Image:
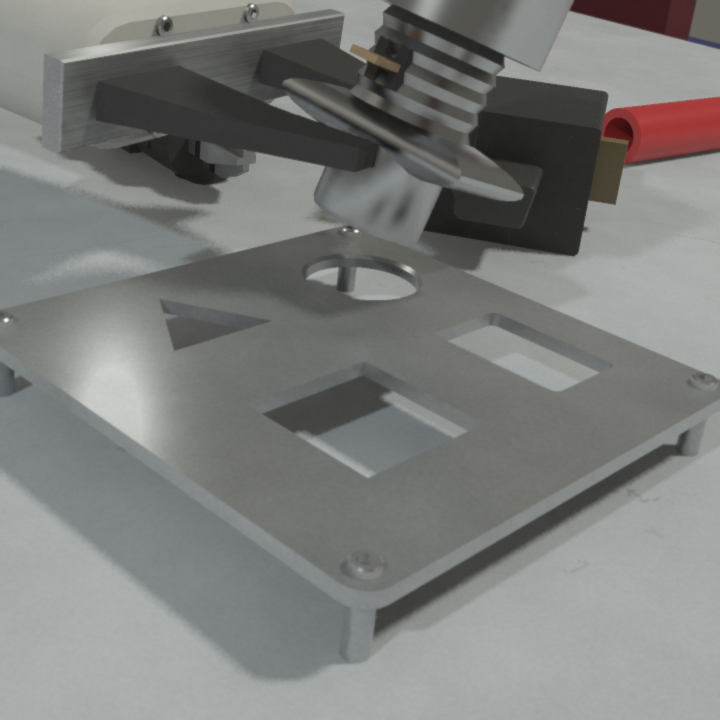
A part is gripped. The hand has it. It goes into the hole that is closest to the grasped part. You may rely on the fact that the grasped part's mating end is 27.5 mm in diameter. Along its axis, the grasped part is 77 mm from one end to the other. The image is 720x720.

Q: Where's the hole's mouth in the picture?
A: (362, 275)
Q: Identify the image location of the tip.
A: (364, 221)
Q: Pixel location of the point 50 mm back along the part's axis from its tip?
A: (451, 21)
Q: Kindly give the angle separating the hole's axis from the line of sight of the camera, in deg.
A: 68°
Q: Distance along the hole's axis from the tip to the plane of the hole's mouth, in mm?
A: 13.3 mm
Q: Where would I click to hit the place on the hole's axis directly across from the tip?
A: (367, 224)
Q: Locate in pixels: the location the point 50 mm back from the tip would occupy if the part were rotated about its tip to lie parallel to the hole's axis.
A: (386, 6)
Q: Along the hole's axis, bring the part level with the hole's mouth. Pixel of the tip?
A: (358, 272)
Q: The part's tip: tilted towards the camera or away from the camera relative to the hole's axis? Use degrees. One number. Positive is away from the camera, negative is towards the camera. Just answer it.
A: -9
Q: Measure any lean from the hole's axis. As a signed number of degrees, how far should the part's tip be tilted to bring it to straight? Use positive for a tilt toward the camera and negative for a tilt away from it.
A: -9°
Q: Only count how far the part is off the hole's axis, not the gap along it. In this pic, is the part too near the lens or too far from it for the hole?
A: Too far
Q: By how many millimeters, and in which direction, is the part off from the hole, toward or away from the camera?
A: 1.8 mm away from the camera
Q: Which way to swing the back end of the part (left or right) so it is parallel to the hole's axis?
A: Left
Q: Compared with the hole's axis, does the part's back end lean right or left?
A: Right
